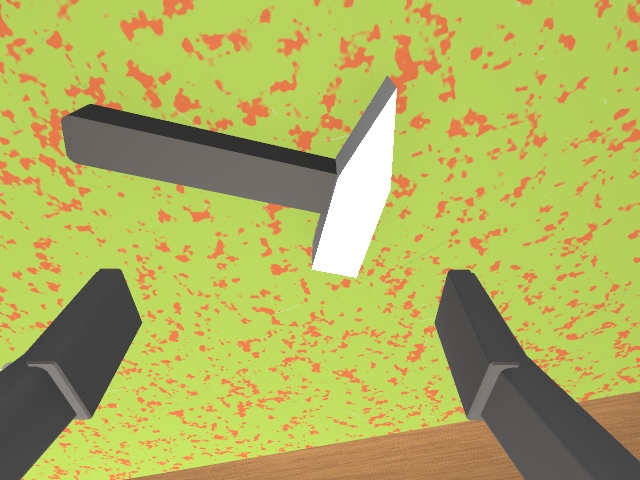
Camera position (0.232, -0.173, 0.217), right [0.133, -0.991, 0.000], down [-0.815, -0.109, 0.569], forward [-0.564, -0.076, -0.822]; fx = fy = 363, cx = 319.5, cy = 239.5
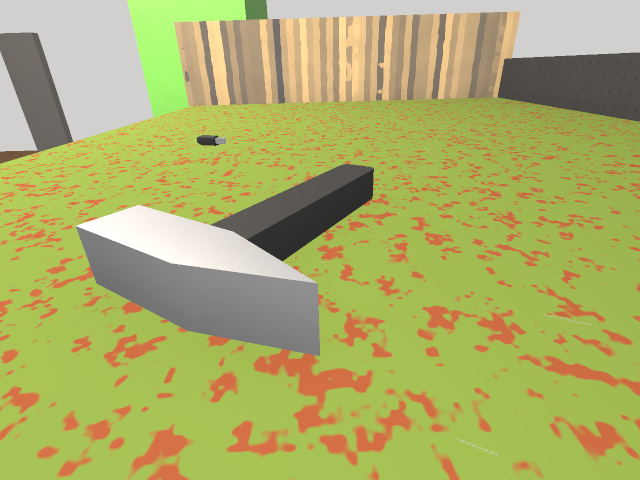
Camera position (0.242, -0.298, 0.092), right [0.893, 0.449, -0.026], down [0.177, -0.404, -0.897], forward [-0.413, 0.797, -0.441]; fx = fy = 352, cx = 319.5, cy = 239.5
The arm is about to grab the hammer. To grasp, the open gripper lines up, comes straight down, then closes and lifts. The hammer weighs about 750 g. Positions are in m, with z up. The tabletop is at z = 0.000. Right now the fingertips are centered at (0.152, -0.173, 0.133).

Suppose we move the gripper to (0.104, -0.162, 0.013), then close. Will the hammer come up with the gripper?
No.

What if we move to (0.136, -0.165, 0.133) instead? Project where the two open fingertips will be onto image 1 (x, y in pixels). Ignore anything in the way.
(116, 328) and (402, 329)

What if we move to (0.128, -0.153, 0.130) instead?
(89, 333) and (361, 333)
